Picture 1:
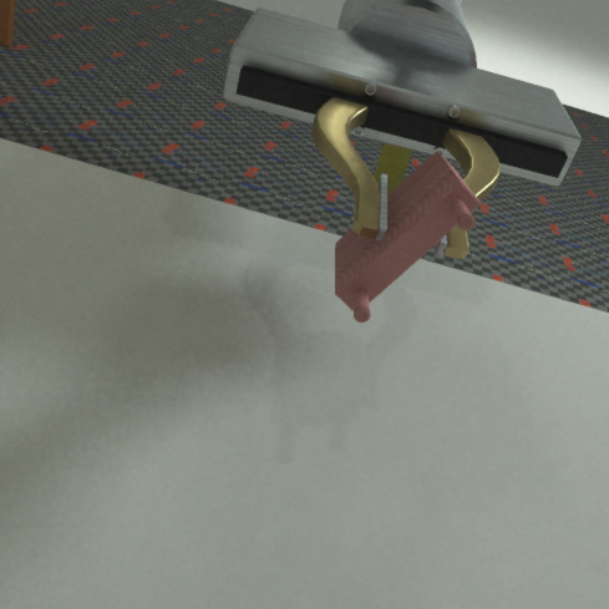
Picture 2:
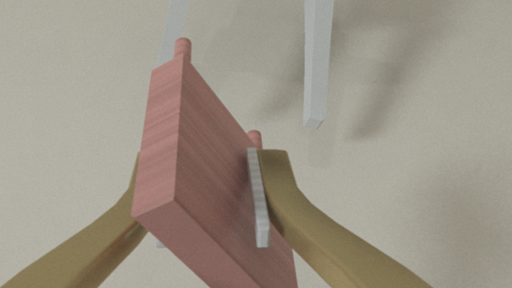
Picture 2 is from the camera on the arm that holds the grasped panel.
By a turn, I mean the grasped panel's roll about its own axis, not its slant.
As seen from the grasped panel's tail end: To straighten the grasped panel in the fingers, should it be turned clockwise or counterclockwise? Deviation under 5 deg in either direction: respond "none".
clockwise

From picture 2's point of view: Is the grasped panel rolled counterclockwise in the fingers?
yes

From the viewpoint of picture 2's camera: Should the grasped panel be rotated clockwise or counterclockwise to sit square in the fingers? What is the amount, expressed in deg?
32 deg clockwise

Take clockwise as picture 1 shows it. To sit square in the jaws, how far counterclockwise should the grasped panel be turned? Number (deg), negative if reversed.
32
